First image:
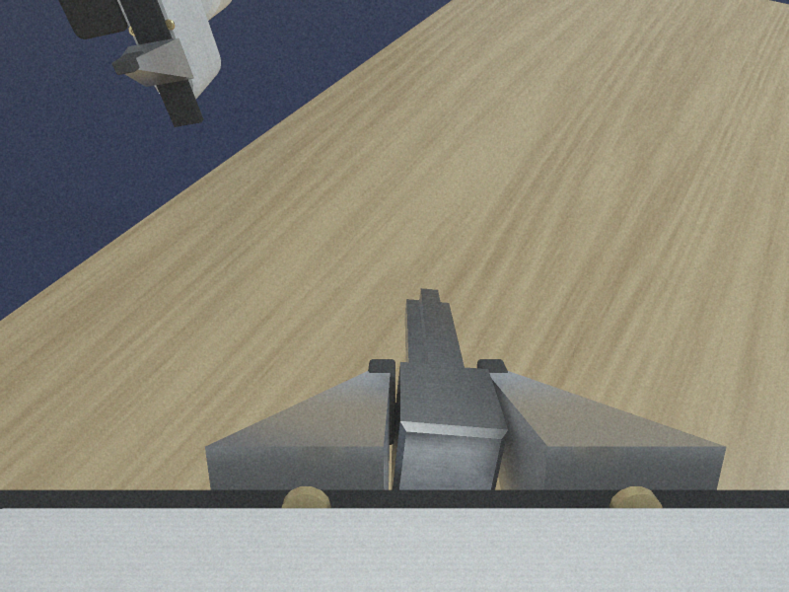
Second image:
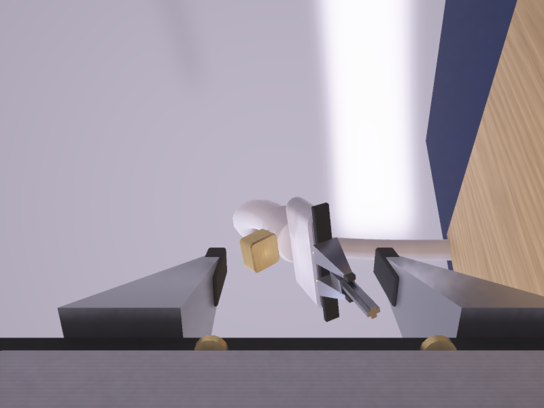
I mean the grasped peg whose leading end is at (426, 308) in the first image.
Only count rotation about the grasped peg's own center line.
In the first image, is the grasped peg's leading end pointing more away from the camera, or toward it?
away
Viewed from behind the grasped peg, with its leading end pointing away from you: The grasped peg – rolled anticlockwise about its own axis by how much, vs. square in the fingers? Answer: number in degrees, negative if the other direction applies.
-6
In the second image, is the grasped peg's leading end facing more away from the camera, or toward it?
toward
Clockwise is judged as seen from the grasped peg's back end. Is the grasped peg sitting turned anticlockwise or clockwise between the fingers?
clockwise
